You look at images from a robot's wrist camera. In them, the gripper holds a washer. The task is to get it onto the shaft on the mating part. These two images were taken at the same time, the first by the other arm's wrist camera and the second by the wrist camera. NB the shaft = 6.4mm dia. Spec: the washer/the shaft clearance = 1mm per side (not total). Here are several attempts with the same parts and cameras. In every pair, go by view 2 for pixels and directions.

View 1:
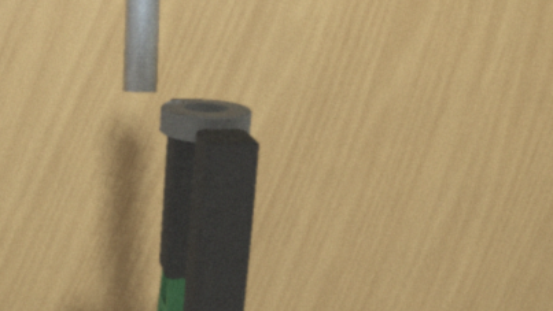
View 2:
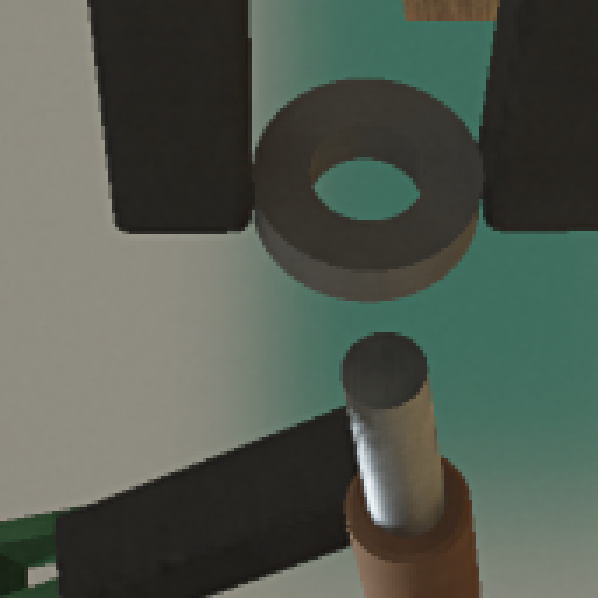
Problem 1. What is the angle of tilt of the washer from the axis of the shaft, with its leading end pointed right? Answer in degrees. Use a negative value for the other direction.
-7

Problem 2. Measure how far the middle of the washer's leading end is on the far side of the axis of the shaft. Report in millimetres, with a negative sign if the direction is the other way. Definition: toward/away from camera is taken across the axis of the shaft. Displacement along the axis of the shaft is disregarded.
12
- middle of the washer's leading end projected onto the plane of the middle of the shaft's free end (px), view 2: (368, 225)
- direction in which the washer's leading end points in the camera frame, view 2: [-0.02, 0.53, 0.85]
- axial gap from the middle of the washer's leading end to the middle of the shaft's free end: 3 mm

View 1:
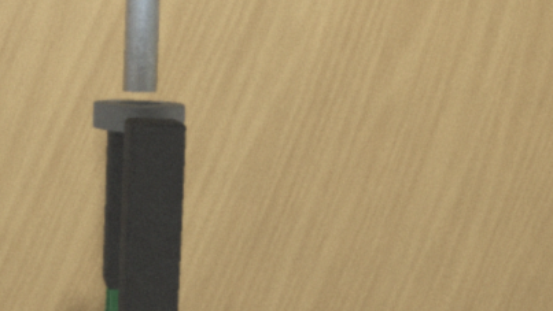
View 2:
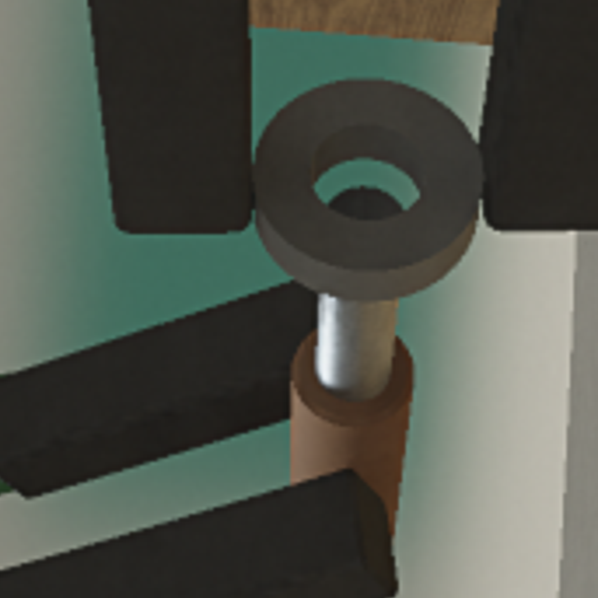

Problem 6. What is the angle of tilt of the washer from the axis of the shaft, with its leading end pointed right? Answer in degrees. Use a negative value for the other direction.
0

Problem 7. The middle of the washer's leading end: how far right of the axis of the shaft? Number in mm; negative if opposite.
0

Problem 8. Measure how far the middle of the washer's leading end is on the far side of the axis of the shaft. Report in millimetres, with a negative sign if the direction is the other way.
0
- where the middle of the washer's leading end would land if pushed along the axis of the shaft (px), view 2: (364, 221)
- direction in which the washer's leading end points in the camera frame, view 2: [-0.02, 0.53, 0.85]
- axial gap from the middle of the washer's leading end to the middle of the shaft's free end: 2 mm

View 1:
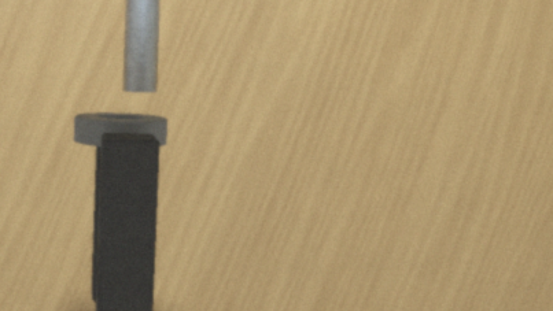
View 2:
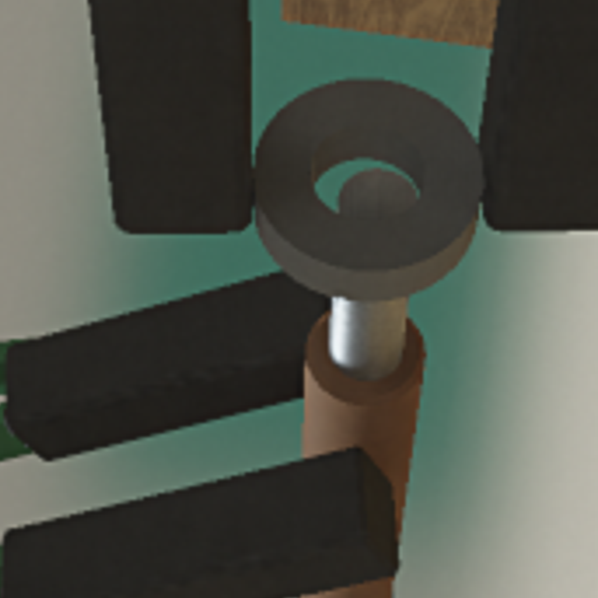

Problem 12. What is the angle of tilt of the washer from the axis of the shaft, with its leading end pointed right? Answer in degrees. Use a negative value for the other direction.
0

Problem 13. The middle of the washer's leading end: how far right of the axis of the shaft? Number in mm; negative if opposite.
-1

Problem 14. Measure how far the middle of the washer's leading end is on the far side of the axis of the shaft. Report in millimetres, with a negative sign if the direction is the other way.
-3
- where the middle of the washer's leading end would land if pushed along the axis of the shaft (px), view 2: (363, 239)
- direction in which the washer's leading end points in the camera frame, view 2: [-0.03, 0.53, 0.85]
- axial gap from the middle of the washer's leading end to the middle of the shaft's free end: 5 mm

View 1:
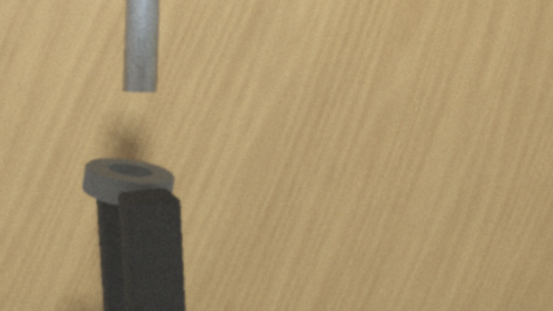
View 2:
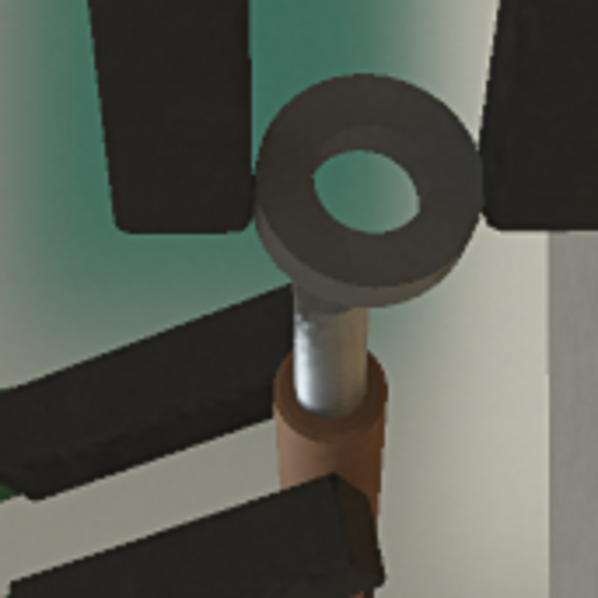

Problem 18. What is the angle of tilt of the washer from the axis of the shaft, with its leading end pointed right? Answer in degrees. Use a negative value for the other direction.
-7

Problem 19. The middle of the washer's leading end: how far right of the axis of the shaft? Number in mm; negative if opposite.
2

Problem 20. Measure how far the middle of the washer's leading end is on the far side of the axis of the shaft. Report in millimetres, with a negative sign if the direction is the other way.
-1
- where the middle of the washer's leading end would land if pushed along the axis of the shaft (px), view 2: (359, 287)
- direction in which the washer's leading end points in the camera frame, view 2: [-0.13, 0.37, 0.92]
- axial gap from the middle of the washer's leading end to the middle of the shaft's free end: 15 mm

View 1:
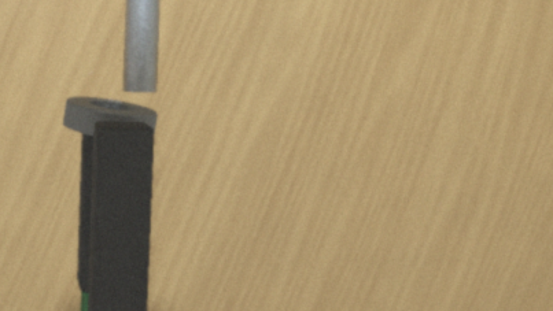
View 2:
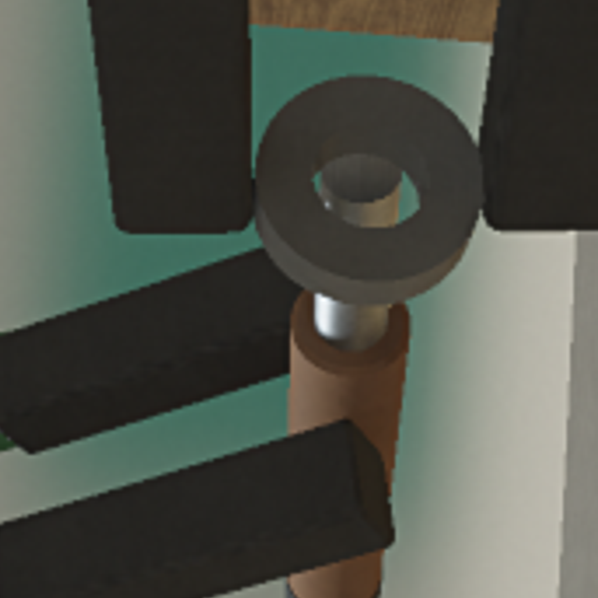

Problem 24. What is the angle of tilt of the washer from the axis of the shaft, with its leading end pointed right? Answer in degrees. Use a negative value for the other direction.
-5

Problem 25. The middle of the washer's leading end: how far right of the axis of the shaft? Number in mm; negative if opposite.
0

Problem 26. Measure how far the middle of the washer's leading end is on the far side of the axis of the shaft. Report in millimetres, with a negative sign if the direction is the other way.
-5
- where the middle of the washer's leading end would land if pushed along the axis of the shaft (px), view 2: (361, 223)
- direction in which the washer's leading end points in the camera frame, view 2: [-0.11, 0.43, 0.89]
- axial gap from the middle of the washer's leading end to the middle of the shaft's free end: 3 mm

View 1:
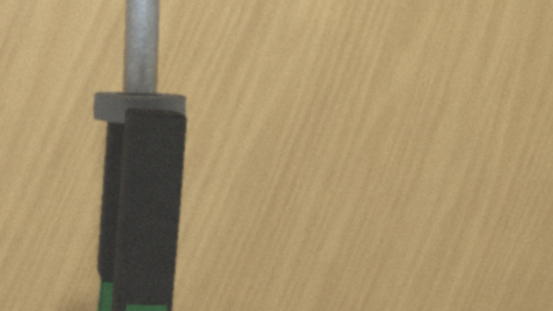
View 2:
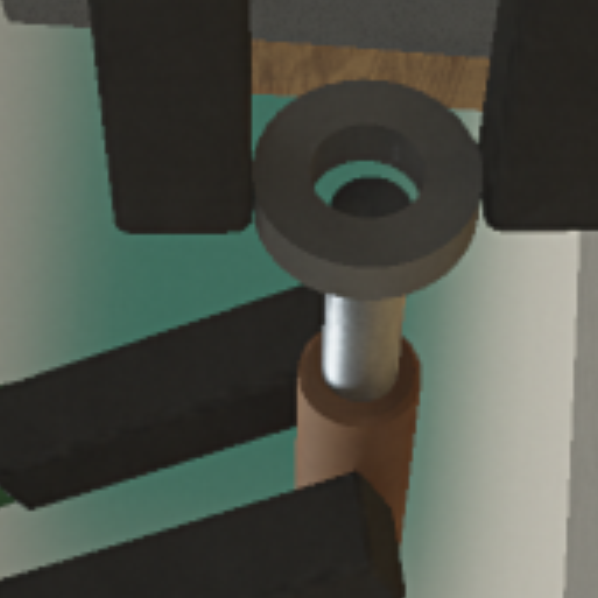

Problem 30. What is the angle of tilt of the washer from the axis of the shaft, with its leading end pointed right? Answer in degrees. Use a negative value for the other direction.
0

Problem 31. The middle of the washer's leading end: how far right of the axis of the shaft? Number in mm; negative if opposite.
0
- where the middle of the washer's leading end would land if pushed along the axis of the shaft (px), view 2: (365, 210)
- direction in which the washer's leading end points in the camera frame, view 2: [-0.02, 0.56, 0.83]
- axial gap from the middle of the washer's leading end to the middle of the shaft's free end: 1 mm
